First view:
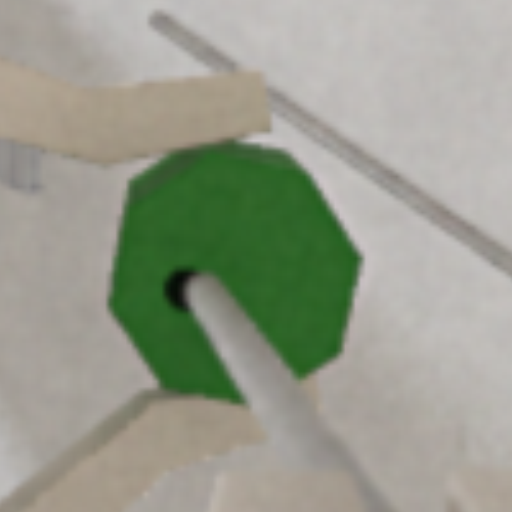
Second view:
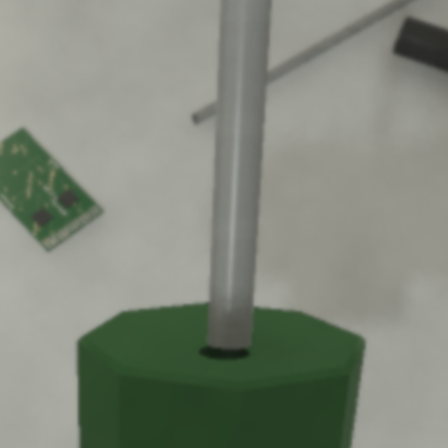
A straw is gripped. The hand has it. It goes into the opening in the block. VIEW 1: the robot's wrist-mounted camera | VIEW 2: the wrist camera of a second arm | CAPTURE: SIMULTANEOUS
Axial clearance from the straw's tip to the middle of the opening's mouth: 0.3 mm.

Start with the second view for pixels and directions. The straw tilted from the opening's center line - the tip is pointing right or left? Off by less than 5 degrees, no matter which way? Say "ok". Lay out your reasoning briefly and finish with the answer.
Tip at (229, 343)
30 mm back along its center line: (243, 48)
If it were straight, that would be at (247, 47)
The difference has a component of 4.2 px left
At about 10.13 px/mm, that's 4.2 / 10.13 = 0.4 mm
Its tail end leans asin(0.4 / 30) = 1° that way, so its tip points right
So: ok
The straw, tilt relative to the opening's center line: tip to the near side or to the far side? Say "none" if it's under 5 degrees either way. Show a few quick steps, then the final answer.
If it were straight, the straw would be seen about 74° from end-on
It's seen about 77° from end-on
Its tail end leans 77 - 74 = 3° to the far side, so its tip points to the near side
So: none
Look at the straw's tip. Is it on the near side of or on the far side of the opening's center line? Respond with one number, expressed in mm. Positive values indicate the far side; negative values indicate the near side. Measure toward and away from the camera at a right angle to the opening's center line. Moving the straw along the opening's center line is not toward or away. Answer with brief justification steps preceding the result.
Tip at (229, 343), opening at (224, 352)
Gap along the axis ≈ 0.3 mm
Pushed straight in, it lands at (228, 345)
Its miss has a component of 6.6 px to the far side
Scale that way ≈ 2.55 px/mm
Offset = 6.6 / 2.55 = 2.6 mm
So: 2.6
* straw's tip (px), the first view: (204, 292)
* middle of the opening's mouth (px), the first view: (185, 289)
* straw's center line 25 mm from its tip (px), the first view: (223, 319)
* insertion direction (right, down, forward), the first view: [-0.06, -0.29, 0.95]
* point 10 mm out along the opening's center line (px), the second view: (229, 261)
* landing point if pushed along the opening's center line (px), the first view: (204, 292)
